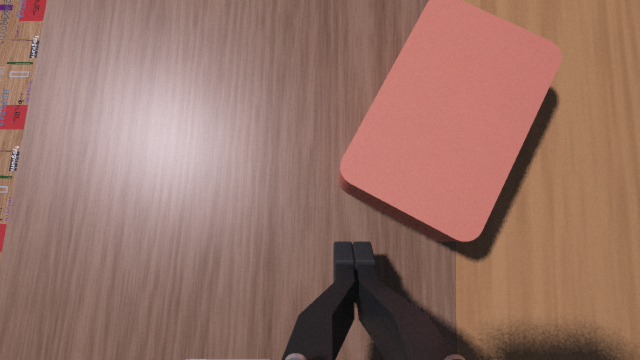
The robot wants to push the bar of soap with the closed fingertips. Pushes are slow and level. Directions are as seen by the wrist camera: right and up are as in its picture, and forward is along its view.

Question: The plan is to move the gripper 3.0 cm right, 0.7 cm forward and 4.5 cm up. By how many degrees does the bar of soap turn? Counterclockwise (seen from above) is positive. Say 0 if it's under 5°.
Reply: 0
